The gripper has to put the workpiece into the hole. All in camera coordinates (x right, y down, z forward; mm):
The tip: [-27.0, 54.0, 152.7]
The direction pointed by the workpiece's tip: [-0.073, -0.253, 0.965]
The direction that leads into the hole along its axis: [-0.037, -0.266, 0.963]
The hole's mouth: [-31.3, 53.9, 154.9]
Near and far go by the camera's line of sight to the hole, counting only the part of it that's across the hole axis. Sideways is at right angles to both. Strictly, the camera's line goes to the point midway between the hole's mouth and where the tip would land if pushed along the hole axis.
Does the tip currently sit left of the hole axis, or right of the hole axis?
right

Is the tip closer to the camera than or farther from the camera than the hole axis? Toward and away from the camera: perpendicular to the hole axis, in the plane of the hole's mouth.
closer

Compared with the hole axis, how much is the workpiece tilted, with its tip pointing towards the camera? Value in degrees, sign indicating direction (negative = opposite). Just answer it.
-1

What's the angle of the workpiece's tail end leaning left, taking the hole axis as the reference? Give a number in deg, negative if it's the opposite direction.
-2
